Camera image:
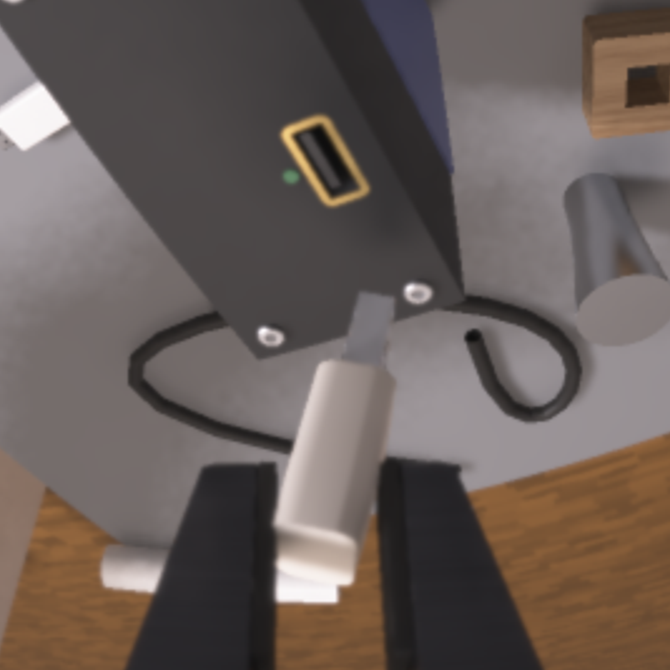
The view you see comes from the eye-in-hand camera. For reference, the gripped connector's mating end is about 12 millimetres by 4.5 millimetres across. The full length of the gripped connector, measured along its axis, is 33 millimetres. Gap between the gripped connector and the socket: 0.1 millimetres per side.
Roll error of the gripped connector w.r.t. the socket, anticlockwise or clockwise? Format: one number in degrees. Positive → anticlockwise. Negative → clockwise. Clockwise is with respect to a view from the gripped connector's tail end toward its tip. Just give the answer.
-27

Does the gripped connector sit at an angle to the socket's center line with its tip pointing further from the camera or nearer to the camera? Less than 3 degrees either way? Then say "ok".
Nearer

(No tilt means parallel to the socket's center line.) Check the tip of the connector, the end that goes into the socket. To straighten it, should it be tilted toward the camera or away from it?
Away from it

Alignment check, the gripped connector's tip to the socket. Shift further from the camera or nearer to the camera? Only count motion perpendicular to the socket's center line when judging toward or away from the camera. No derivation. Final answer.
Nearer

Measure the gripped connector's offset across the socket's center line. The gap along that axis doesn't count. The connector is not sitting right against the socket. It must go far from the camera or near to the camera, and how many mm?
Near to the camera, by 14 mm.
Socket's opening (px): (326, 162)
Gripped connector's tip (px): (375, 322)
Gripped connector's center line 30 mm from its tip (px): (320, 534)
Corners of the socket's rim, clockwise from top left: (288, 133), (321, 121), (362, 189), (330, 200)
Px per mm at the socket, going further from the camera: 6.1
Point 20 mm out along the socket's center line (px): (318, 270)
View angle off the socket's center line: 38 degrees
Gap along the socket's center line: 15 mm
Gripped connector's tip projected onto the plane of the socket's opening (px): (375, 242)
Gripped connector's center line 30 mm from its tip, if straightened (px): (372, 530)
